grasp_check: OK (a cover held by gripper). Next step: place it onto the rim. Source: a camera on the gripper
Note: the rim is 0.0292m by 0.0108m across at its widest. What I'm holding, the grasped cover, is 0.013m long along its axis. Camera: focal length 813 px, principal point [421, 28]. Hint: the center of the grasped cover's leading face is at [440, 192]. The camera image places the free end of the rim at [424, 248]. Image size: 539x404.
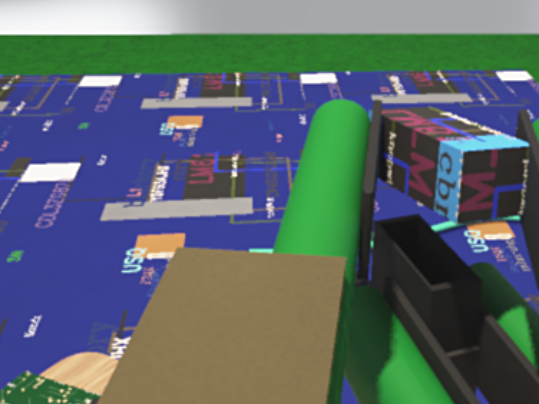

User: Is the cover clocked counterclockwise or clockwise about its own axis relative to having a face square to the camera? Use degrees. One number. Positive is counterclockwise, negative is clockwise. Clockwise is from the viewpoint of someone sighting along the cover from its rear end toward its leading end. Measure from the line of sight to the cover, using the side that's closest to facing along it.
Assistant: 35
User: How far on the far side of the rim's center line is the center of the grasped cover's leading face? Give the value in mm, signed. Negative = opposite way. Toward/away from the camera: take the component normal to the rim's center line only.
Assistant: -1.7
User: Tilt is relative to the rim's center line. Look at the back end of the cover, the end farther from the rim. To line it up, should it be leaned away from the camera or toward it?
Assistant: Toward it
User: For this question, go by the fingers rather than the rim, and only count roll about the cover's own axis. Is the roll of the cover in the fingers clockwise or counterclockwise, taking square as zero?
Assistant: counterclockwise
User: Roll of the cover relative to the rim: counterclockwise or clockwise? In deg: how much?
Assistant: 6° counterclockwise
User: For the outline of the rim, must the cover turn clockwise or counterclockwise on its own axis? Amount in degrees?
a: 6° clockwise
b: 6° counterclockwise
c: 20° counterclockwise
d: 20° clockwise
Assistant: a
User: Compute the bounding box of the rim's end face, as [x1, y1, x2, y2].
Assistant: [373, 213, 482, 291]
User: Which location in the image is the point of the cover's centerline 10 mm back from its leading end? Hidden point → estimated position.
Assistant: [444, 143]
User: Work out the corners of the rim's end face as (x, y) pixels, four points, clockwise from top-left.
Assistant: [373, 220], [418, 213], [482, 280], [432, 291]
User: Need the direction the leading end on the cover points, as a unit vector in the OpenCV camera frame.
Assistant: [-0.08, 0.99, 0.10]
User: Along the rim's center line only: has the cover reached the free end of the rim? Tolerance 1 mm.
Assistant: no
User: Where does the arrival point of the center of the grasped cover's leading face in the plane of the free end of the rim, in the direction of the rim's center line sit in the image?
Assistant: [436, 254]
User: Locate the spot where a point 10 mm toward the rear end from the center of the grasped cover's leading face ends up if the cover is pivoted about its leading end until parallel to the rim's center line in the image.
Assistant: [444, 145]
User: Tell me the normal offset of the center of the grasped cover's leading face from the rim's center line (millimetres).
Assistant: 3.0
